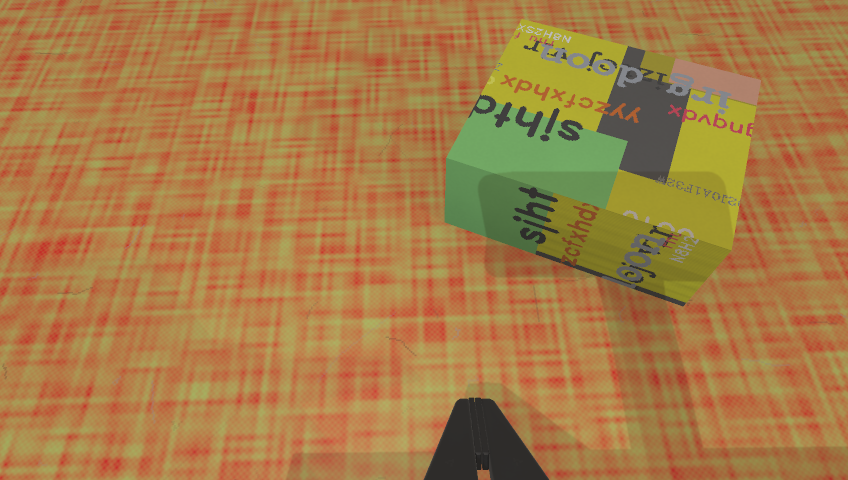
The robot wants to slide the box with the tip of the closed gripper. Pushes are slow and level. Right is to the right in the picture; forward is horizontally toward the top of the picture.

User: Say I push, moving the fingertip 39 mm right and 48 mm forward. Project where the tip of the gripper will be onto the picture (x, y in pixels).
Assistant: (610, 226)

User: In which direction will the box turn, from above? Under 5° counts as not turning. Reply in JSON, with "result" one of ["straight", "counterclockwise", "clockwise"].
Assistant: {"result": "counterclockwise"}
